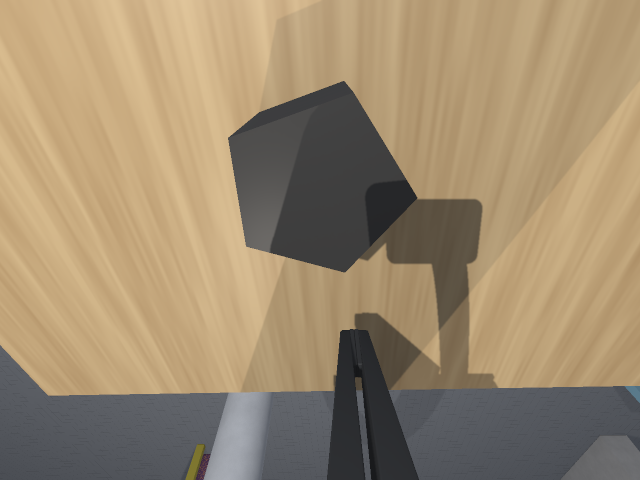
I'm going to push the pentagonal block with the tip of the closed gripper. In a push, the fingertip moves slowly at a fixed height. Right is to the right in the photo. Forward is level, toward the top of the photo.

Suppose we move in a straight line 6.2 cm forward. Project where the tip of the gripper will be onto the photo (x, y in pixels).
(363, 213)

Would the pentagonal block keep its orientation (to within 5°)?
No.

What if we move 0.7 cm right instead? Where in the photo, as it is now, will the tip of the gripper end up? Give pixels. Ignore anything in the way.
(369, 335)
